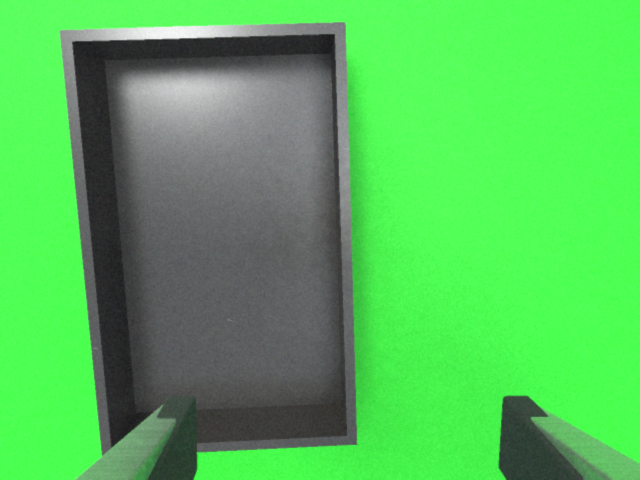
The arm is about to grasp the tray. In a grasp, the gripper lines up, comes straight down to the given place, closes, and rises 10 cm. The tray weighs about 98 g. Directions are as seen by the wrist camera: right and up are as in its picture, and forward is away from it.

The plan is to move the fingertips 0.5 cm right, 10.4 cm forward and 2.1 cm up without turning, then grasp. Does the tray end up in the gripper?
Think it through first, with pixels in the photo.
Open fingertips: (271, 286) and (423, 287)
Their height above the table: 1.3 cm
Way in: clear.
The fingers overlap it by 1.9 cm from their tips.
Width at the pads: 0.4 cm
Once gripped, the pads press on it head-on.
Weight: about 98 g
Center of mass: (226, 242), 5.3 cm horizontally from the middle of where it's gripped
The pads can hold that.
Answer: Yes.

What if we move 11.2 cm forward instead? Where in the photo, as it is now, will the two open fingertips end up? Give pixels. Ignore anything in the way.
(260, 333) and (407, 333)
